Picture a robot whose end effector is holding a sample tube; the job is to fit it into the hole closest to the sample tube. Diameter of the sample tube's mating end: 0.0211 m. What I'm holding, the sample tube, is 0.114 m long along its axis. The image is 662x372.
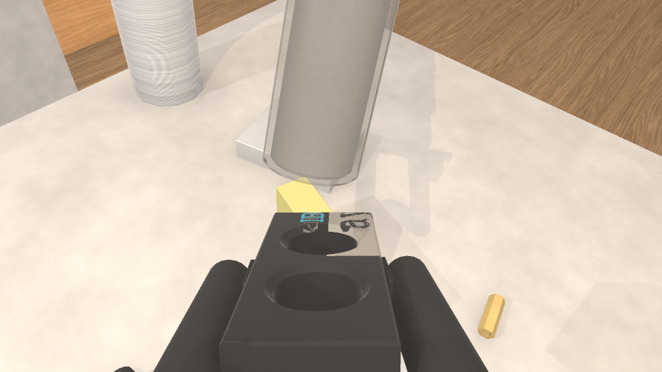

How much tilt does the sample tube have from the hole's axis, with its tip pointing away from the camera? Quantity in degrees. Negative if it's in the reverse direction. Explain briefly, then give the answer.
If it were straight, the sample tube would be seen about 77° from end-on
It's seen about 71° from end-on
Its tail end leans 77 - 71 = 6° toward the camera, so its tip points away from the camera
Final answer: 6

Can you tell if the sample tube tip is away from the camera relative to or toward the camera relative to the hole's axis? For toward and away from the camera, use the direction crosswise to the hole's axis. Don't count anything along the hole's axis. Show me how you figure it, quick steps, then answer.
Tip at [310, 168], hole at [317, 283]
Gap along the axis ≈ 30.8 mm
Pushed straight in, it lands at [313, 297]
Its miss has a component of 13.0 px toward the camera
Scale that way ≈ 1.95 px/mm
Offset = 13.0 / 1.95 = 6.7 mm
Final answer: toward
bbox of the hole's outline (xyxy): [272, 265, 362, 306]
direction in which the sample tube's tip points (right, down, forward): [-0.20, 0.91, 0.36]
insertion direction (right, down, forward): [0.01, 0.97, 0.26]
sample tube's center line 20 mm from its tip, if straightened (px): [307, 74]
